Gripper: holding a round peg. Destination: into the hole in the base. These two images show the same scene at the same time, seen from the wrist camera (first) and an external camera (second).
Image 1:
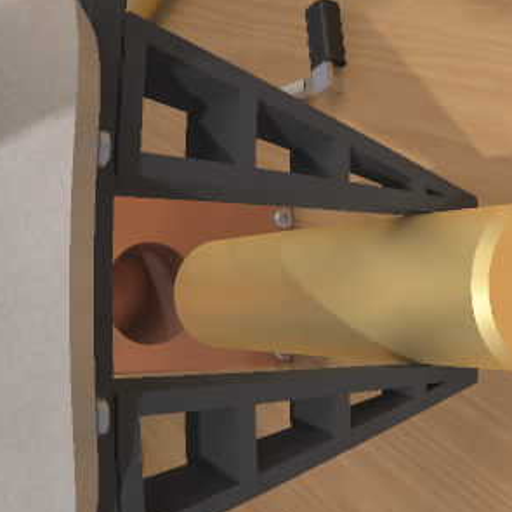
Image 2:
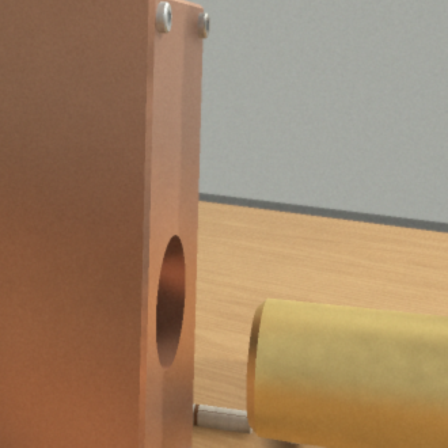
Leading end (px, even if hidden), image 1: [218, 294]
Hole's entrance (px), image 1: [151, 293]
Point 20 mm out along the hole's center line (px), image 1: [180, 292]
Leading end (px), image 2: [255, 365]
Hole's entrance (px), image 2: [171, 301]
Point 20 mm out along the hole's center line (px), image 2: [259, 311]
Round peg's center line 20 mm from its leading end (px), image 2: [349, 377]
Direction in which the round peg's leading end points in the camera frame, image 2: [-0.93, -0.04, 0.37]
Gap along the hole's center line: 19 mm
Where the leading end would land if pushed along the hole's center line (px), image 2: [169, 354]
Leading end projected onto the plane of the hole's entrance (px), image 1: [187, 294]
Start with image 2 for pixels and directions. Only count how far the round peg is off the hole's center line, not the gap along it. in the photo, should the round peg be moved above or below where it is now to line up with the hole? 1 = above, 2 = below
1
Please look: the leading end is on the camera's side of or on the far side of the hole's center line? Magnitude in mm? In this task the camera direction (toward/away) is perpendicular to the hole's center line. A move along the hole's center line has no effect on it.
3 mm to the far side
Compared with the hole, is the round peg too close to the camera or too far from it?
Too far
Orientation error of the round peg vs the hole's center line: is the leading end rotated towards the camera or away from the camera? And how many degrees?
0°
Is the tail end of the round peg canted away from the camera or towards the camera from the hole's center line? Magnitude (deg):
0°
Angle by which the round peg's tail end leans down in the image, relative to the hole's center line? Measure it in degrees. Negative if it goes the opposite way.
0
